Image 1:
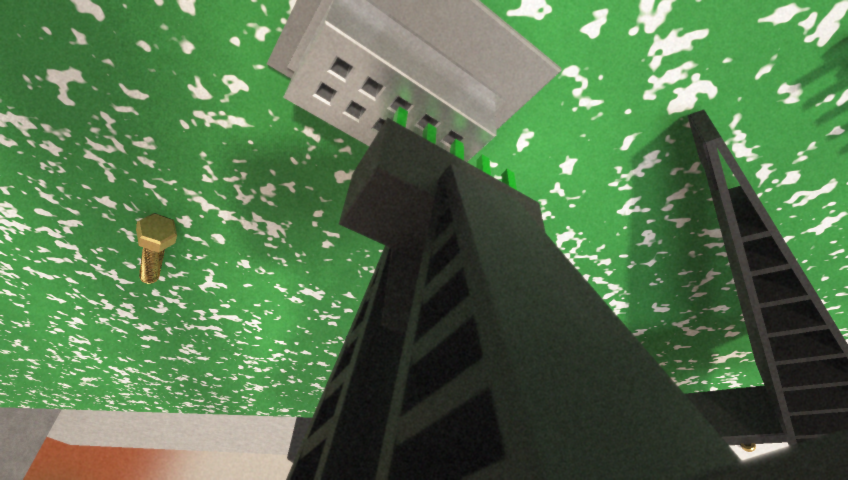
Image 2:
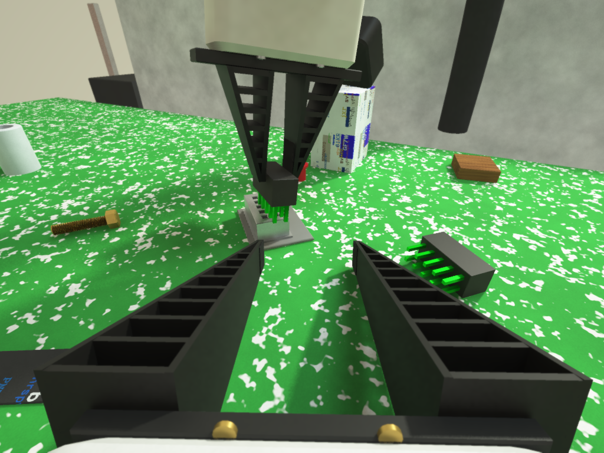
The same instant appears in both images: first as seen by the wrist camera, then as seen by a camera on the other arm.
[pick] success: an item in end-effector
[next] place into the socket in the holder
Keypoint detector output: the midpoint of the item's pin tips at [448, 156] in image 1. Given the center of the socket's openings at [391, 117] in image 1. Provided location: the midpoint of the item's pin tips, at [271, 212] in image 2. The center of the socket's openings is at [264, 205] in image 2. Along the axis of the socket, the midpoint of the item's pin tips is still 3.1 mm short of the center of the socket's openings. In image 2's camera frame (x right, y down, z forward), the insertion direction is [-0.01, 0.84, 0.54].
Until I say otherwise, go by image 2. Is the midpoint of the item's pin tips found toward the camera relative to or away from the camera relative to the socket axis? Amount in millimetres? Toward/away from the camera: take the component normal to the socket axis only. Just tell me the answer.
toward, 16 mm
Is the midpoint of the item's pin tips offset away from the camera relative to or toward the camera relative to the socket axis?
toward
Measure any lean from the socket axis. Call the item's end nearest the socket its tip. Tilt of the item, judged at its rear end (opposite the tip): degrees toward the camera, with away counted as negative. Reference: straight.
-5°
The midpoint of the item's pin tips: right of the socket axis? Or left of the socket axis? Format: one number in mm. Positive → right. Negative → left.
5
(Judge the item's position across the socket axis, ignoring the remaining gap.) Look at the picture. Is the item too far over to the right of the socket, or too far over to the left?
right
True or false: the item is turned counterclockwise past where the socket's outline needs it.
True
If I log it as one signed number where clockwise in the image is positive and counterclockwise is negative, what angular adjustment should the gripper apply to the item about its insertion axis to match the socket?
4°
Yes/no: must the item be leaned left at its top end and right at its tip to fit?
yes
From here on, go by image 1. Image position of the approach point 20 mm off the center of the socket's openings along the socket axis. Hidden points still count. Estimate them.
[381, 174]
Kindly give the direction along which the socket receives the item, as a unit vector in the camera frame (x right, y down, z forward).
[0.07, -0.79, 0.61]
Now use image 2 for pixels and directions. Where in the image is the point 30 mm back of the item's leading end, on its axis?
[274, 171]
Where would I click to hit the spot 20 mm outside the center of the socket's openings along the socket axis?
[263, 181]
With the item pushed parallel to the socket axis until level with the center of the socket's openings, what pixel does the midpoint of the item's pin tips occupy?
[272, 215]
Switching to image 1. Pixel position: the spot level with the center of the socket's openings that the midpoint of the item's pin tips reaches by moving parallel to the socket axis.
[448, 148]
